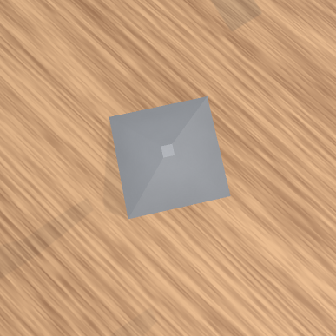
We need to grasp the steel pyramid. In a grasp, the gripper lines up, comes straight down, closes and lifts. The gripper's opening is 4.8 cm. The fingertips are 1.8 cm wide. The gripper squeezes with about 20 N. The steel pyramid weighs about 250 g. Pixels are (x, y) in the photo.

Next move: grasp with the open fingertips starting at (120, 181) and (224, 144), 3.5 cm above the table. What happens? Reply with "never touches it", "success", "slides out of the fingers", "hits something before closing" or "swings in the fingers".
never touches it
